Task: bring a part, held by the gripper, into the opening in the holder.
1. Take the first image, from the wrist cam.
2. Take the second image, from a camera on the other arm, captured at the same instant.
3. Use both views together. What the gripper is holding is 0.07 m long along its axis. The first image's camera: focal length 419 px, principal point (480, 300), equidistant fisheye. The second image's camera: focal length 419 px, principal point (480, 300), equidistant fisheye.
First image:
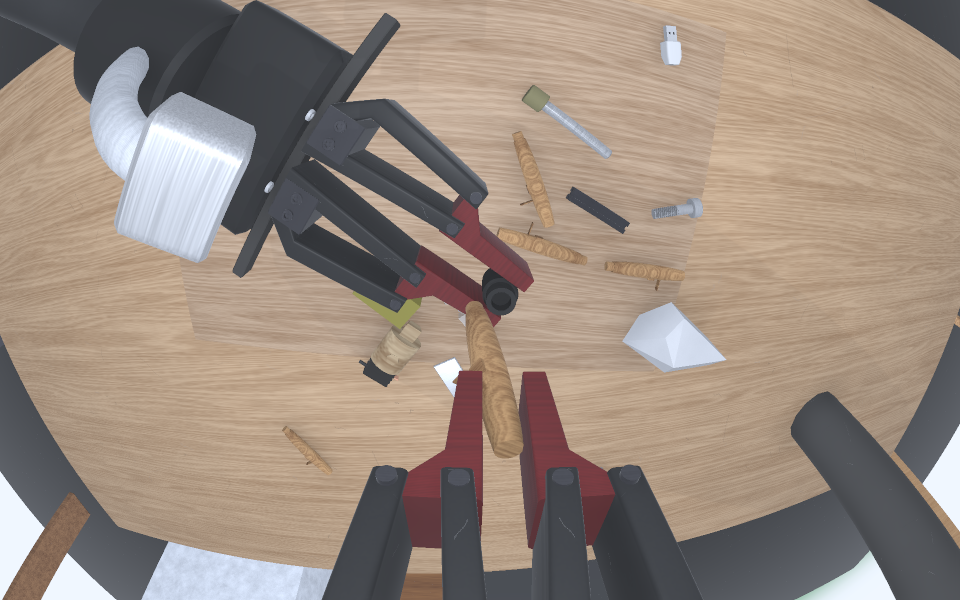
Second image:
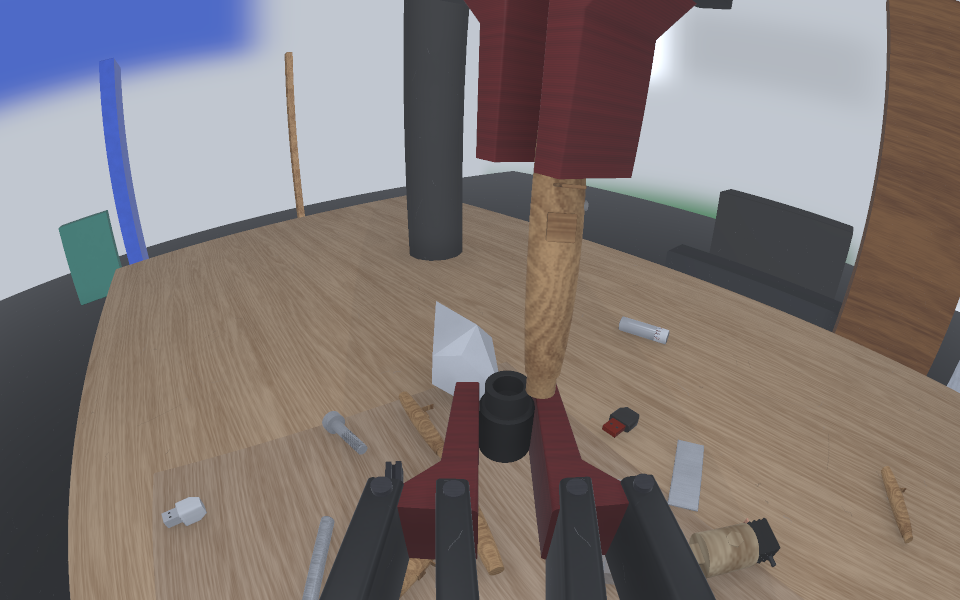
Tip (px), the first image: (474, 308)
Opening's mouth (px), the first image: (501, 301)
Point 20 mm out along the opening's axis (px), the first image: (503, 324)
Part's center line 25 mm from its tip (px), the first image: (483, 347)
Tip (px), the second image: (540, 391)
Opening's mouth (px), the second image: (508, 385)
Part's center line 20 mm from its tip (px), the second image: (548, 313)
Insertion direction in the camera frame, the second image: [-0.01, 0.88, 0.48]
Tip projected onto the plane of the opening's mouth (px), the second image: (538, 406)
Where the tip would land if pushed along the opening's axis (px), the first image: (474, 302)
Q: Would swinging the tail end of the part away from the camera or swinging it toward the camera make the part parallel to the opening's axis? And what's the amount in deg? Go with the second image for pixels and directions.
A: 12.1 degrees toward
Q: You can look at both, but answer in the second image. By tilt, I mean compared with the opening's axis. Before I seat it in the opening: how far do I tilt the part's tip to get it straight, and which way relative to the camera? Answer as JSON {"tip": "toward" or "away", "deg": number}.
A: {"tip": "away", "deg": 12.1}
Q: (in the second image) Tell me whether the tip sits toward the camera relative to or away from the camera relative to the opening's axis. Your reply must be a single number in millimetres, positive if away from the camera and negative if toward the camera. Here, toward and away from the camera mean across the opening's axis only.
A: -7.4
